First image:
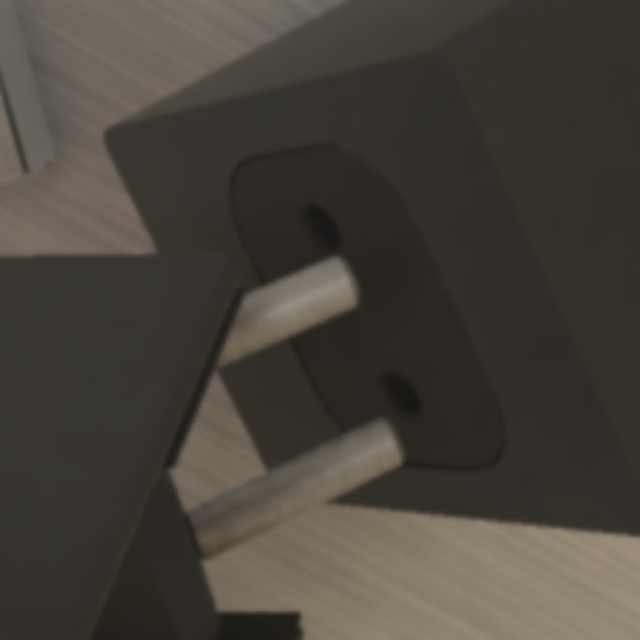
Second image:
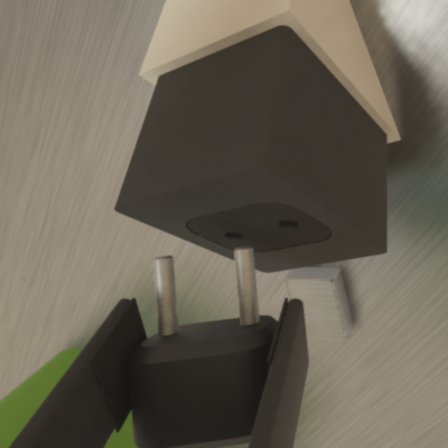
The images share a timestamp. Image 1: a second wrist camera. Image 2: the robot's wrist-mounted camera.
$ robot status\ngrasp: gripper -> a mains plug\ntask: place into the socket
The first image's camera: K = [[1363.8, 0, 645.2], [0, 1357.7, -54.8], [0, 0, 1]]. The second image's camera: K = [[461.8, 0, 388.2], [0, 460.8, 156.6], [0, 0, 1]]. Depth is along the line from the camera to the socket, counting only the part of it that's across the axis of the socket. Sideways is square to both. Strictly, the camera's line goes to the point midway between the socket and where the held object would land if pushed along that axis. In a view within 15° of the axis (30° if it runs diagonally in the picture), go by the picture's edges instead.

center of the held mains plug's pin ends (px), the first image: (375, 361)
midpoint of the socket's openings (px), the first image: (360, 312)
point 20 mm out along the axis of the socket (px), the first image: (198, 439)
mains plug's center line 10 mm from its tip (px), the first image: (260, 414)
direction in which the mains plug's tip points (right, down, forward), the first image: [0.86, -0.32, 0.39]
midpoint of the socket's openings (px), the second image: (260, 230)
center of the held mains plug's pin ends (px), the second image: (203, 251)
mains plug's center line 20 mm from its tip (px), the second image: (210, 337)
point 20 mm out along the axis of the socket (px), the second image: (249, 304)
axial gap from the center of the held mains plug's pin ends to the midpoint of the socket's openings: 10.9 mm
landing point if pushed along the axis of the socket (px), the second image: (212, 209)
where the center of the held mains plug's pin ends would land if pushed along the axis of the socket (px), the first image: (460, 291)

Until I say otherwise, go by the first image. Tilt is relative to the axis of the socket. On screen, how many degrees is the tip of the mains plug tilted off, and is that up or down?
15°, down

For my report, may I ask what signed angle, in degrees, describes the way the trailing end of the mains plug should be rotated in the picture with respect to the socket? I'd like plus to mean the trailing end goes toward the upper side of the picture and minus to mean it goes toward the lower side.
-15°

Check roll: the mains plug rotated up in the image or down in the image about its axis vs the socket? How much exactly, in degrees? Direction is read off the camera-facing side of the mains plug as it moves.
26° down

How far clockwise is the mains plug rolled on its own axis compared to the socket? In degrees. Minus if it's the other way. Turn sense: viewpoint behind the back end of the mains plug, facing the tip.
26

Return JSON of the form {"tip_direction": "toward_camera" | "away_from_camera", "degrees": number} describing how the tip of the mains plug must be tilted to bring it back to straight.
{"tip_direction": "away_from_camera", "degrees": 24}

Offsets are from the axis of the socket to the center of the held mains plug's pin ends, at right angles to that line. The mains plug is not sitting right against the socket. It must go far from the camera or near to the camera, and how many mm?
Far from the camera, by 15.8 mm.

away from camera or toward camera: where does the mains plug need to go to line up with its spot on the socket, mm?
away from camera, 15.8 mm
